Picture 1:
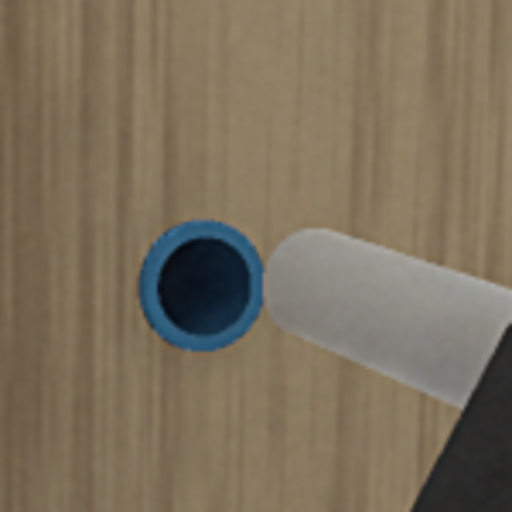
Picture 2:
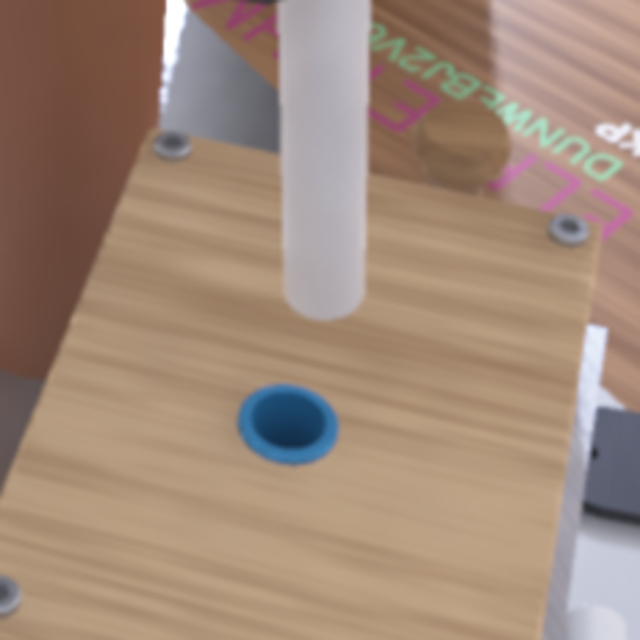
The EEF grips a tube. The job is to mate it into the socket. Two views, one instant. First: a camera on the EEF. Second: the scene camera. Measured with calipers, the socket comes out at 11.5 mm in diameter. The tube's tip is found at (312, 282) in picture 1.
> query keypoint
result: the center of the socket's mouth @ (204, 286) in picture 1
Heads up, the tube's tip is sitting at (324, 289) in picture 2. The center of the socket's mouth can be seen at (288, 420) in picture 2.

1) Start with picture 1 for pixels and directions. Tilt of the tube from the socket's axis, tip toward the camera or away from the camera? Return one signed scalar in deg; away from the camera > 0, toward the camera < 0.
-5
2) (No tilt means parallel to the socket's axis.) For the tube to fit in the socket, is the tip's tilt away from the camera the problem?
No
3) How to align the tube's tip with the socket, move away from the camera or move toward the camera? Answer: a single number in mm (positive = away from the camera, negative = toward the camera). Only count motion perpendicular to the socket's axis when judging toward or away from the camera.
-1
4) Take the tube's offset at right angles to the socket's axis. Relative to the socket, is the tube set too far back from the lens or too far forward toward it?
Too far back from the lens, 1 mm.
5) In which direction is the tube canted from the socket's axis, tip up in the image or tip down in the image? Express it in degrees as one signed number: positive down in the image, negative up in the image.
-4
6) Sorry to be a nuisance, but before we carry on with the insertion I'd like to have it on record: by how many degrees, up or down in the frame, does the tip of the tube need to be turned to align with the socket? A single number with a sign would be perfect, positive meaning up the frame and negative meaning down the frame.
-4°
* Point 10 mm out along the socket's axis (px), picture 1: (231, 293)
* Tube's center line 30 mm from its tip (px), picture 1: (447, 334)
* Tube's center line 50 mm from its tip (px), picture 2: (323, 23)
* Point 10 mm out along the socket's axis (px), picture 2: (294, 375)
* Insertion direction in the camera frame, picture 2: [0.01, 0.77, 0.64]
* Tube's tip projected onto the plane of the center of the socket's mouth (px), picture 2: (303, 434)
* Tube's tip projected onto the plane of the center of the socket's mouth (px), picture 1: (221, 263)
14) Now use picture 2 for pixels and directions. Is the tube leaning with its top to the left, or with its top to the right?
Top to the left
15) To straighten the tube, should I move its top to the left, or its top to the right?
Top to the right
